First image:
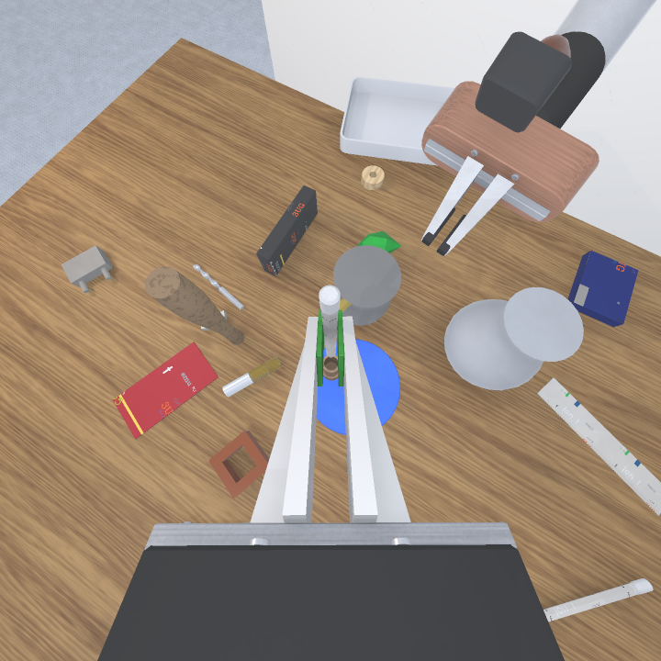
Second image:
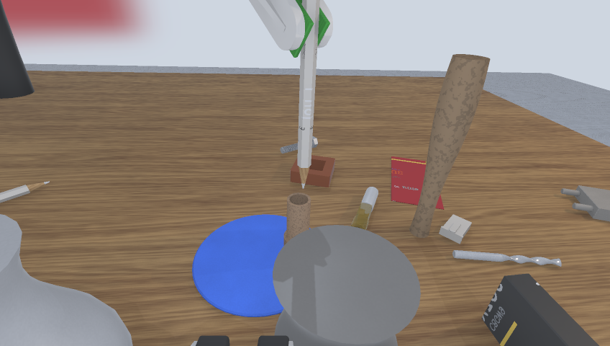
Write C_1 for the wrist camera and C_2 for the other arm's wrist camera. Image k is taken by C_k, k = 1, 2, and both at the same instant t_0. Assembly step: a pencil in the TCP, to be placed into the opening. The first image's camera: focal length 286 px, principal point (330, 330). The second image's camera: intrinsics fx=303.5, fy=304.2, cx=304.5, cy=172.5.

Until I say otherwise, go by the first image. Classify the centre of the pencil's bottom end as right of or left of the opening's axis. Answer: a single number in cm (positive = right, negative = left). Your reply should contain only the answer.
0.0
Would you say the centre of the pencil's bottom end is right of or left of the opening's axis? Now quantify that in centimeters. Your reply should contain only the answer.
0.0 cm
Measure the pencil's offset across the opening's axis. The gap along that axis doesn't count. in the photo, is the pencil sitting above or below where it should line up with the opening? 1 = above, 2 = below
1
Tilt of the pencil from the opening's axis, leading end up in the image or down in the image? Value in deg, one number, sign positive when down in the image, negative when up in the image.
0
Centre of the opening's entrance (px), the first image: (331, 363)
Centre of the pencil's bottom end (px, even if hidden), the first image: (331, 356)
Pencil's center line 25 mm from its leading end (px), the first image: (331, 350)
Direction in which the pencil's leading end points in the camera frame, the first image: [0.01, 0.26, 0.96]
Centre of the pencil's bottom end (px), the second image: (303, 188)
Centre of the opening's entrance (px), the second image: (298, 199)
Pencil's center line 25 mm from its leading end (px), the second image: (304, 152)
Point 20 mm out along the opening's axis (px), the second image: (299, 172)
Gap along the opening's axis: 1.1 cm
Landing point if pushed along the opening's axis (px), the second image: (302, 202)
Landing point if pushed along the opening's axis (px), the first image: (331, 358)
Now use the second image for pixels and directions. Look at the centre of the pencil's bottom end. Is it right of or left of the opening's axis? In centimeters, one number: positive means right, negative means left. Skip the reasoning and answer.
0.2
